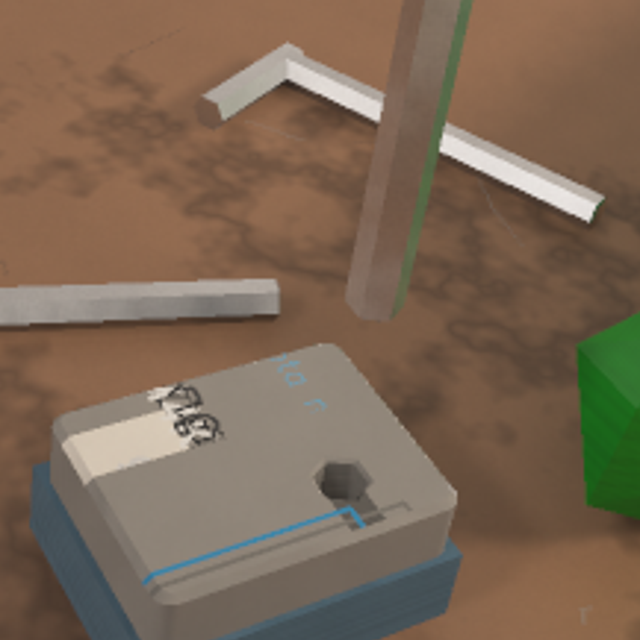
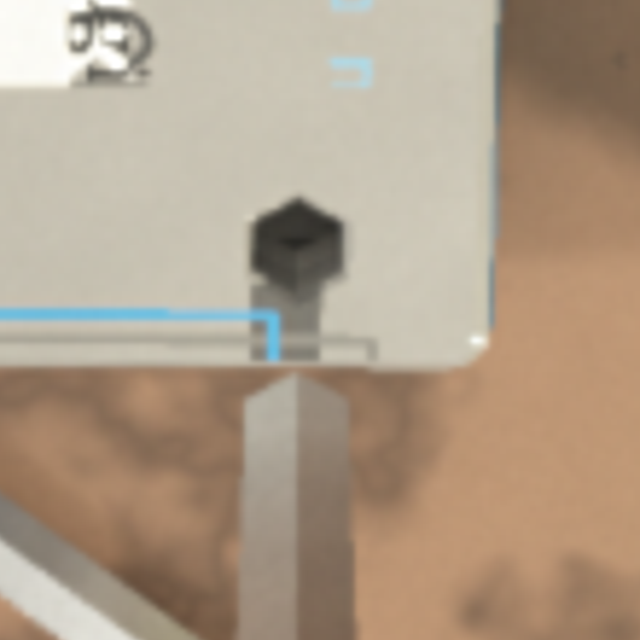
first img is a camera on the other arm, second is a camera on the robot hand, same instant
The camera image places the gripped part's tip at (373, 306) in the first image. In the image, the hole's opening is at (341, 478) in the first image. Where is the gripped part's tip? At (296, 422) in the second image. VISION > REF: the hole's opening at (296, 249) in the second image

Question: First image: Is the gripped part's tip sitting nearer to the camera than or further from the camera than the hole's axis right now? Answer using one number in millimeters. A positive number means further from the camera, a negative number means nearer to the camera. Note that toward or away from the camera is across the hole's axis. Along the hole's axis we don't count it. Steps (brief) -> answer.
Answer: The first image: tip at (373, 306), hole at (341, 478)
The second image: tip at (296, 422), hole at (296, 249)
Let g be the gap along the axis, d the offset away from the first image's camera, and s the offset to the right in the first image
s ≈ -0.5 mm
In the first image it looks 22.3 mm out along the axis: 0.7 g + 0.71 d = 22.3
In the second image it looks 11.3 mm out along the axis: 0.39 g - 0.71 d + 0.58 s = 11.3
Solving: g = 31.1 mm, d = 0.8 mm
Answer: 0.8
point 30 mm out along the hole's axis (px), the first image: (375, 315)
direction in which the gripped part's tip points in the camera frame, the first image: [-0.17, 0.78, 0.60]
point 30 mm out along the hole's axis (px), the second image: (296, 428)
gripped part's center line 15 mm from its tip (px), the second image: (296, 533)
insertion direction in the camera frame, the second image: [0.00, -0.27, 0.96]
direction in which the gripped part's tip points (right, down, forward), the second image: [0.00, -0.27, 0.96]
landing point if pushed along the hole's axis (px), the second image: (296, 239)
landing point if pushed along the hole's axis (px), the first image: (337, 474)

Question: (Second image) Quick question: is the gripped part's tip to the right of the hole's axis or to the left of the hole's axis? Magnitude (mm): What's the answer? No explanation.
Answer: 0.0 mm

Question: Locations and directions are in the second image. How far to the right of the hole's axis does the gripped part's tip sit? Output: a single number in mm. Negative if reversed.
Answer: 0.0
